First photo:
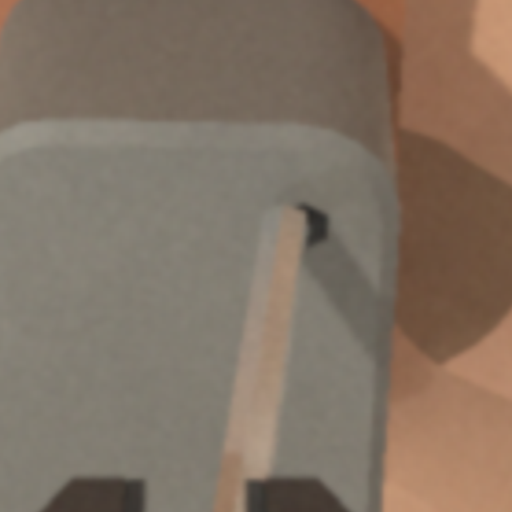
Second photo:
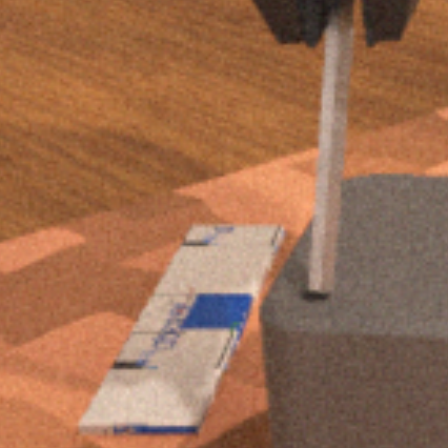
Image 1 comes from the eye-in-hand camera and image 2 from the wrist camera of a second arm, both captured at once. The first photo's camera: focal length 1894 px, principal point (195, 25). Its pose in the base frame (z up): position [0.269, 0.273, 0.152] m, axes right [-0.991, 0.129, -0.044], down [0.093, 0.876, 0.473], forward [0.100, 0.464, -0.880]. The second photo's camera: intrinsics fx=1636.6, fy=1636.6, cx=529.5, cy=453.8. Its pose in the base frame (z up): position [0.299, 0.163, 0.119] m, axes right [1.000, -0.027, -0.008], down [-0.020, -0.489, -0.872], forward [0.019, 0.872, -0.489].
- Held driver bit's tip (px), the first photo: (286, 219)
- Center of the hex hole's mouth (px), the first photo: (303, 226)
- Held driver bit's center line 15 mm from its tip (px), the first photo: (261, 377)
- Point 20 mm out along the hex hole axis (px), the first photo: (305, 404)
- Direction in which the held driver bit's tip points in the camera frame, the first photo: [0.15, -0.62, 0.77]
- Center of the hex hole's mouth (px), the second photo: (314, 295)
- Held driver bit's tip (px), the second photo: (321, 289)
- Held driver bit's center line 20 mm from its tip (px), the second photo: (333, 127)
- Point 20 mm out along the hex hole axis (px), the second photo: (302, 140)
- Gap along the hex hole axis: 1.5 mm
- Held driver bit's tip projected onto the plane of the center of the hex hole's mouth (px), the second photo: (322, 301)
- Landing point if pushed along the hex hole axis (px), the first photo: (286, 207)
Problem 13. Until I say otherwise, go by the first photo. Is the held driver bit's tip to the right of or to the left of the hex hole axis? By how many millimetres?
1.3 mm left
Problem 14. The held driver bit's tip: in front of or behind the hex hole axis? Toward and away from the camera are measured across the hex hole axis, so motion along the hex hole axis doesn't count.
In front
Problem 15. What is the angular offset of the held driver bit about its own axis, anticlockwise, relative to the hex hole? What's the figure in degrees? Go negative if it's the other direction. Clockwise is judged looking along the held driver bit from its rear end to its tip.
6
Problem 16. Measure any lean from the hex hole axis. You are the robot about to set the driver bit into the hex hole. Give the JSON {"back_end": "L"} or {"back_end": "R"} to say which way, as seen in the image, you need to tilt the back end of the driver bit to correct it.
{"back_end": "R"}
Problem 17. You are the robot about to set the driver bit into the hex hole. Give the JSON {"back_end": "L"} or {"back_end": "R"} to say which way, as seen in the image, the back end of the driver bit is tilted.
{"back_end": "L"}
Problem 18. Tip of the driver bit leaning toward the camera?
Yes
